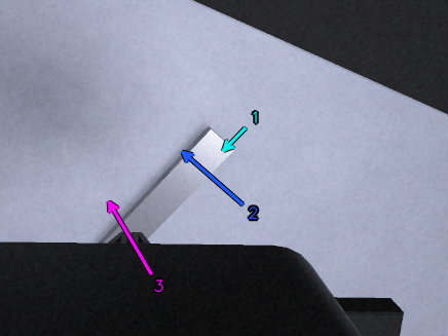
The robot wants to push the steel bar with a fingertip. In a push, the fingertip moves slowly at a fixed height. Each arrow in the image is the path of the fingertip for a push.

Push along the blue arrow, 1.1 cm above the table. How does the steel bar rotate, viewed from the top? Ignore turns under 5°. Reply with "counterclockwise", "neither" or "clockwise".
counterclockwise
